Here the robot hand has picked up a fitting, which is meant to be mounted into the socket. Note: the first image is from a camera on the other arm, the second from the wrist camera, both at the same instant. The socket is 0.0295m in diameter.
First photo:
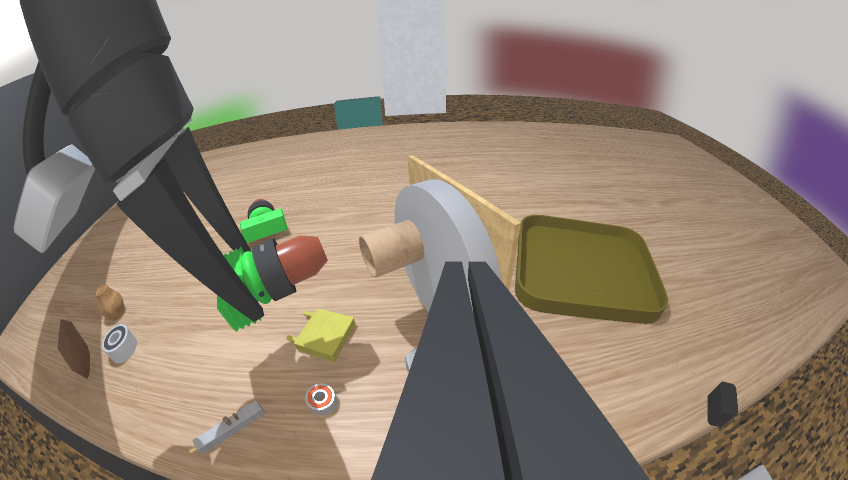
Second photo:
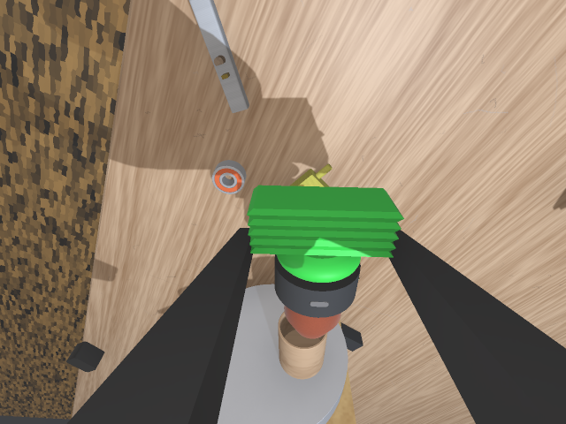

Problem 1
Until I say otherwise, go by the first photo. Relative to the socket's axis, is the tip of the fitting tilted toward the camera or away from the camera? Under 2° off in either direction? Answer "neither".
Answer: Toward
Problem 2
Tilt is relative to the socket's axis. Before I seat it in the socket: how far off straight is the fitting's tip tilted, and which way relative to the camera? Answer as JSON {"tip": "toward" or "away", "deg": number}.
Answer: {"tip": "toward", "deg": 4}
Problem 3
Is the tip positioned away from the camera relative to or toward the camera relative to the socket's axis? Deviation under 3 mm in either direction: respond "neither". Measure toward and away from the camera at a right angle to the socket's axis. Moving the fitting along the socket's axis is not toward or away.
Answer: Toward
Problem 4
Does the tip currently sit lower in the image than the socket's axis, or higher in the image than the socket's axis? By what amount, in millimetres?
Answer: Higher, 15.7 mm
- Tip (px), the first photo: (322, 248)
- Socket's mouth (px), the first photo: (367, 257)
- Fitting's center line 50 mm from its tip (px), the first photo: (256, 277)
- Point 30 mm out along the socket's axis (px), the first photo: (328, 271)
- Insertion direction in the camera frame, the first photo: [0.86, -0.32, 0.39]
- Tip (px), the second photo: (310, 323)
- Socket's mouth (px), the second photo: (302, 325)
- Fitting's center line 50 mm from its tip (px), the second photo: (318, 248)
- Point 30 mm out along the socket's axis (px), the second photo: (304, 295)
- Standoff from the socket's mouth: 29.1 mm
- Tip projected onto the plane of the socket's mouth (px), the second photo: (308, 352)
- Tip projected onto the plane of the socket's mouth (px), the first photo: (362, 235)
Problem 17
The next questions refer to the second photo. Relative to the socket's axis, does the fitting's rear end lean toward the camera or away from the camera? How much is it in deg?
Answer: Away, 6°
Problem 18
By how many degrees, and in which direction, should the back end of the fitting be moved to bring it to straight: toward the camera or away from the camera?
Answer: 6°, toward the camera
